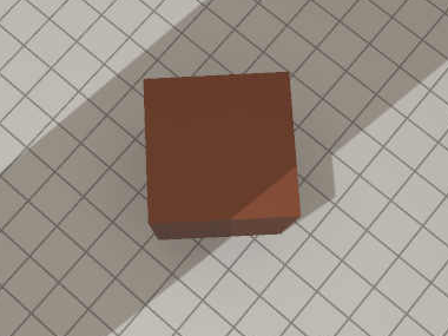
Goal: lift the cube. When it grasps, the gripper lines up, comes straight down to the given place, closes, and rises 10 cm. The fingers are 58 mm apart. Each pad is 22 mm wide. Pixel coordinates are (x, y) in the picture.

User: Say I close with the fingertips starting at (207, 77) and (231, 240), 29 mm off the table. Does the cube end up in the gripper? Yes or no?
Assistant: Yes
